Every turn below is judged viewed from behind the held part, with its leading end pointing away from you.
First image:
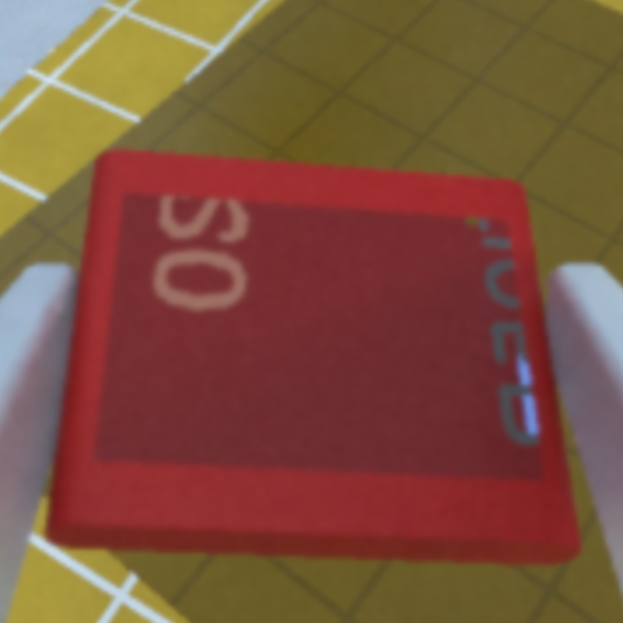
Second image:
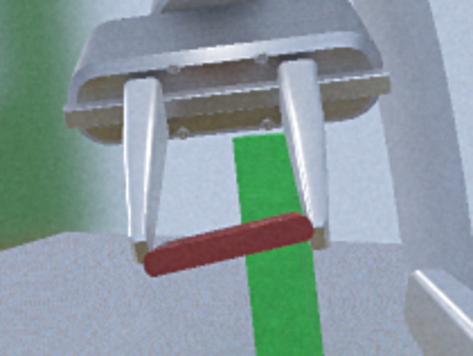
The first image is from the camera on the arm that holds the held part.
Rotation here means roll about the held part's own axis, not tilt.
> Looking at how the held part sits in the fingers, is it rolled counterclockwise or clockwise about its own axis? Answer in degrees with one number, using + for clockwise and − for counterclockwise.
9
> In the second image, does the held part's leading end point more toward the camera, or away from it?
toward
